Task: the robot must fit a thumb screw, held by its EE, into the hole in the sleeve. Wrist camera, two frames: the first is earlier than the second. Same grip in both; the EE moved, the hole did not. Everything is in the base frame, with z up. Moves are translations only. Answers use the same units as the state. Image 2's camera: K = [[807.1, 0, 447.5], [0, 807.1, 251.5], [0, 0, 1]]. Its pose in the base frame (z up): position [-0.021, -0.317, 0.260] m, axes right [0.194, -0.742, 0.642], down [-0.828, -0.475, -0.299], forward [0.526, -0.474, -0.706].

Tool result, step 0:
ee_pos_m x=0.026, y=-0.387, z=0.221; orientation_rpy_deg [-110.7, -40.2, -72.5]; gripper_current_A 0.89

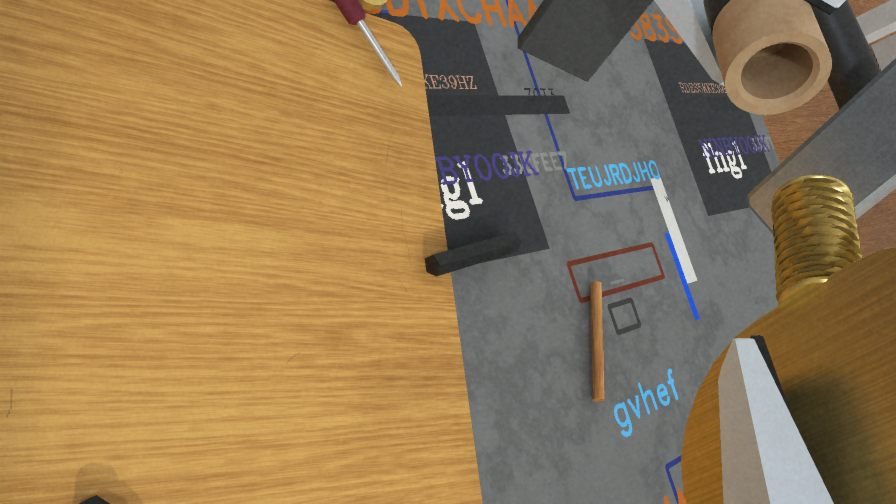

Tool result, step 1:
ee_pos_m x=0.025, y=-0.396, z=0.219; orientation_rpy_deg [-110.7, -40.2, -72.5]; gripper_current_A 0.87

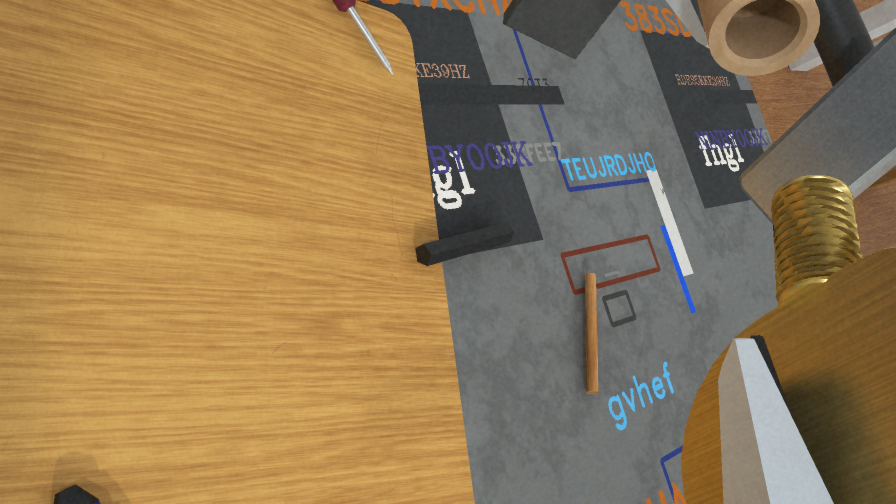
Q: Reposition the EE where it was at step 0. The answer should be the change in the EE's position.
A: x=0.001, y=0.009, z=0.002
